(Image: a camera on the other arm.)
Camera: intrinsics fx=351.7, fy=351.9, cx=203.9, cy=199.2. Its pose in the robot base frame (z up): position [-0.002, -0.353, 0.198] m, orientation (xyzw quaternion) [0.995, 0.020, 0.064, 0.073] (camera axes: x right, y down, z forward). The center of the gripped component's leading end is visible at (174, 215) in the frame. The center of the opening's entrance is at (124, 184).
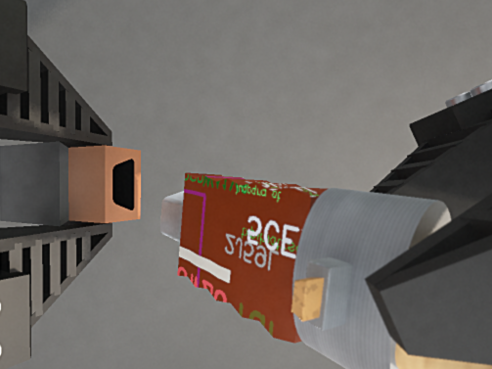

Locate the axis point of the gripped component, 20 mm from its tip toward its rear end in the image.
(222, 232)

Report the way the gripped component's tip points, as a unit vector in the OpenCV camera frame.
[-0.54, -0.13, 0.83]

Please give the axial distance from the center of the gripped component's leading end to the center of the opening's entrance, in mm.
13.8 mm

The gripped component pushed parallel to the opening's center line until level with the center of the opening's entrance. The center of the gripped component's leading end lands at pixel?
(130, 212)

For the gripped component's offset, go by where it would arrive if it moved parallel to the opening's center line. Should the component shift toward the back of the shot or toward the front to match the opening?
Toward the front

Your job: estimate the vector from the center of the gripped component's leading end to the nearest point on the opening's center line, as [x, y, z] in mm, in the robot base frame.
[-1.7, 7.5, 1.3]

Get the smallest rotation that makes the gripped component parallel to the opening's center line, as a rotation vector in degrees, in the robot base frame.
[-4, 29, 1]

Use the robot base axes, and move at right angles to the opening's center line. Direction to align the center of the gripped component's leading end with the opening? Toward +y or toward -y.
+y

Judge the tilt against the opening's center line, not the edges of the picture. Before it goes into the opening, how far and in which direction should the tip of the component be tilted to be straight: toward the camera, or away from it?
28° toward the camera

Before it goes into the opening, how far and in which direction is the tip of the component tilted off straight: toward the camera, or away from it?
28° away from the camera

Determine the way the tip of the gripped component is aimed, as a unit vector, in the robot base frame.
[-0.43, -0.01, -0.90]

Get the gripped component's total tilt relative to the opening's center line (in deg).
29°
